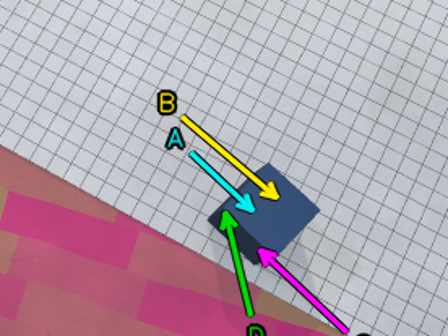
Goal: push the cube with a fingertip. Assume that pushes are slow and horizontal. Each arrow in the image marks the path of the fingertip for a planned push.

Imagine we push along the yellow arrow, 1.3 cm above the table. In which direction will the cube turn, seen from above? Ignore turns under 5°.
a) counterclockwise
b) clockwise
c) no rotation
b
